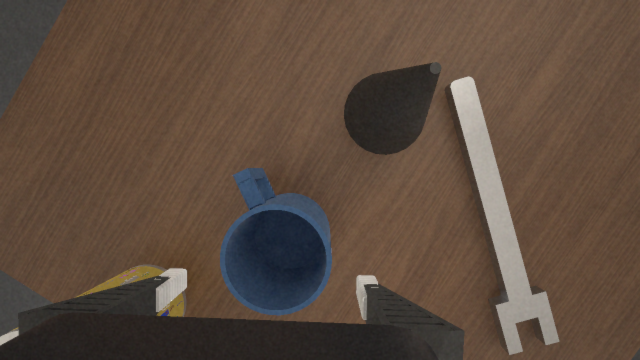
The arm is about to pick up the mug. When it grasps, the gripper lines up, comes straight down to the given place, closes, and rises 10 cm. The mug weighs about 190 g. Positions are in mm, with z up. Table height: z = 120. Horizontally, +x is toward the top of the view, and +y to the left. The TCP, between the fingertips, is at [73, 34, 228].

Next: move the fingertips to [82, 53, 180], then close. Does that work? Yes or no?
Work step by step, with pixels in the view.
Open fingertips: [194, 242] and [324, 246]
Their height above the table: 60 mm
Way in: a finger hits the mug at [325, 253].
Answer: No

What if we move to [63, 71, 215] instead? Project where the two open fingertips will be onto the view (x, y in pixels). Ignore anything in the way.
[140, 286] and [295, 291]

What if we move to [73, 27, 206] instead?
[214, 265] and [364, 271]

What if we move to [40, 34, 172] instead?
[223, 292] and [348, 296]

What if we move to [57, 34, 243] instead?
[173, 320] and [359, 327]
